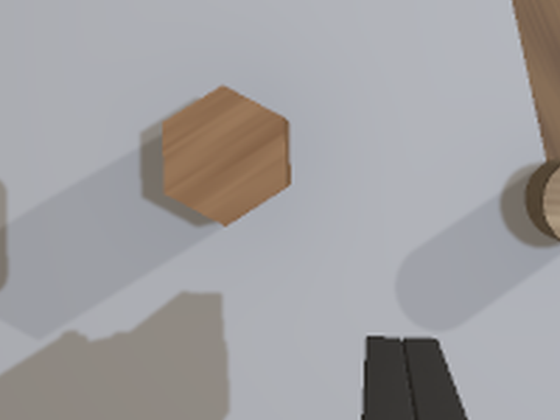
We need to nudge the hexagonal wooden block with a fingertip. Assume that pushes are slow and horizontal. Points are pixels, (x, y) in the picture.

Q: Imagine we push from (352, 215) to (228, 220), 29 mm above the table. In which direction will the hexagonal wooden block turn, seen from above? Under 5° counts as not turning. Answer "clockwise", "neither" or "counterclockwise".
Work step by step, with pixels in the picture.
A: In the picture, it goes mostly left.
The center of mass is at (230, 154).
The push's line passes below the center of mass.
Pushing left, below the center of mass, turns it clockwise.
Answer: clockwise
